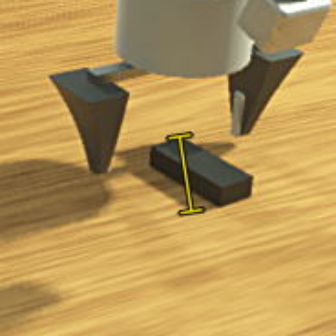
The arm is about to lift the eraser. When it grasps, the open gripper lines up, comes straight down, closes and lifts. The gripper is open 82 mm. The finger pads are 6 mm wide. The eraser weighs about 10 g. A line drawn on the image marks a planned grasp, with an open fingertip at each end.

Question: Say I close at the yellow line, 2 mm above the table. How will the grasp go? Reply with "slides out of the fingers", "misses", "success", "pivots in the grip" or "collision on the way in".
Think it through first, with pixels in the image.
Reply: Open fingertips: (191, 211) and (179, 136)
Way in: clear.
The fingers overlap it by 9 mm from their tips.
Width at the pads: 41 mm
Once gripped, the pads press on it about 5° from head-on.
Weight: about 10 g
Center of mass: (199, 171), 11 mm horizontally from the middle of where it's gripped
The pads can hold that.
Answer: success
